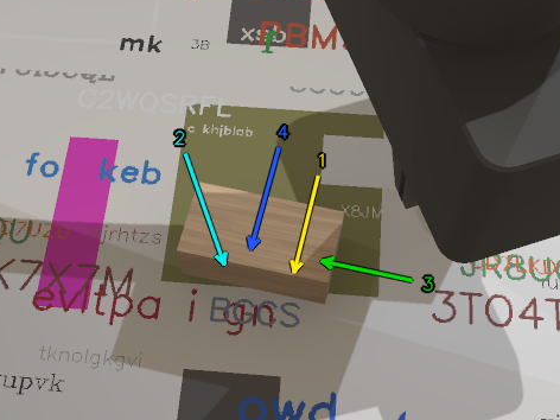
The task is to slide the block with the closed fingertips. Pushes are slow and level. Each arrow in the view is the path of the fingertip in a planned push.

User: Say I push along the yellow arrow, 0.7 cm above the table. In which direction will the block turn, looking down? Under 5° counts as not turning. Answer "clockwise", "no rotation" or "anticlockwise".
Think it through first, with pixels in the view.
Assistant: The push goes from (318, 176) to (294, 271).
In the view, it goes mostly down.
The center of mass is at (261, 243).
The push's line passes right of the center of mass.
Pushing down, right of the center of mass, turns it clockwise.
Answer: clockwise
